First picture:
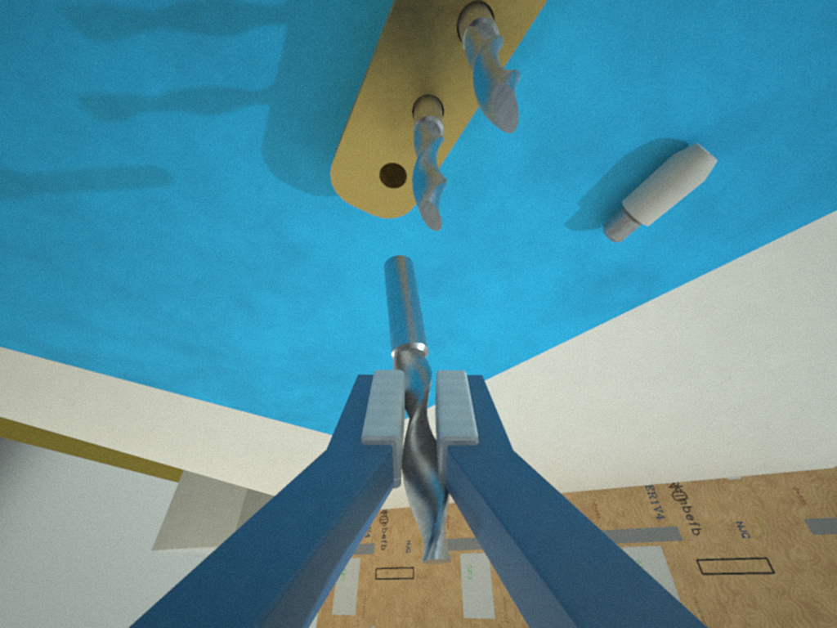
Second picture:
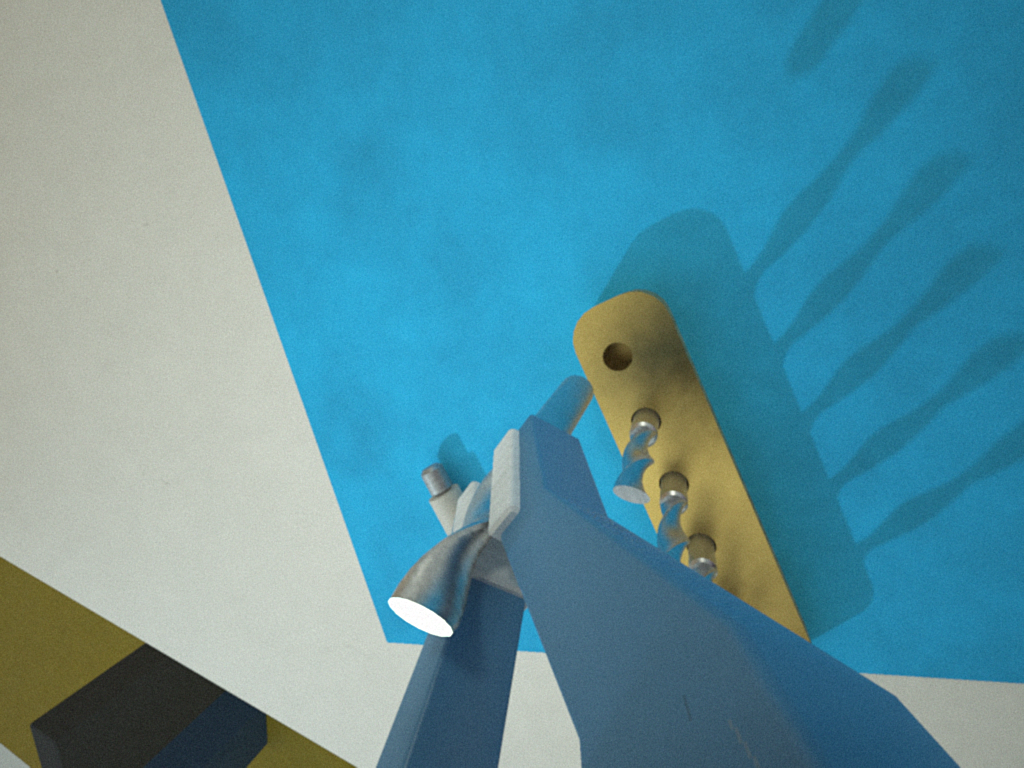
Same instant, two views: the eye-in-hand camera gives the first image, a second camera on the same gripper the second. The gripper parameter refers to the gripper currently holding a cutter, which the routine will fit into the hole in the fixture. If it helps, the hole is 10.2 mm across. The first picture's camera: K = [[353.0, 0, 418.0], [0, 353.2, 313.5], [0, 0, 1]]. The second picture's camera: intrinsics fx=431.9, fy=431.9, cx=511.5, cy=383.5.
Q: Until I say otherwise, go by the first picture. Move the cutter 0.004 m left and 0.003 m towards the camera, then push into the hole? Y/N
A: No. Tilt the cutter's back end 7° left and 3° away from the camera, pivoting on its leading end. Then make that move, and guide it straight in.
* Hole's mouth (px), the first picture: (393, 176)
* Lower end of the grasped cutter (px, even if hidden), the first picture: (398, 264)
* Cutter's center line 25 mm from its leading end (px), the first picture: (407, 331)
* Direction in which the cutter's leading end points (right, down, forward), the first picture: [-0.12, -0.75, 0.65]
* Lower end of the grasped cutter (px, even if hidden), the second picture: (577, 389)
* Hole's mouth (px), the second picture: (617, 356)
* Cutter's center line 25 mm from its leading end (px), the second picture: (547, 433)
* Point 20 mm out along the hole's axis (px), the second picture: (609, 368)
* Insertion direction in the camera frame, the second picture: [0.35, -0.24, 0.91]
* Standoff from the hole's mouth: 0.043 m
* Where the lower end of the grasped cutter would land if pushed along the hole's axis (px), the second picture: (603, 358)
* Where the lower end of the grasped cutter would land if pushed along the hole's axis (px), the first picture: (403, 184)

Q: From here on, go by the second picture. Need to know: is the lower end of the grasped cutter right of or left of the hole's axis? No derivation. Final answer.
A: Left

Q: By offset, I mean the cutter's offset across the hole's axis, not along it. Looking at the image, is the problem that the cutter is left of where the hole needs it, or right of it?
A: It's left of it.
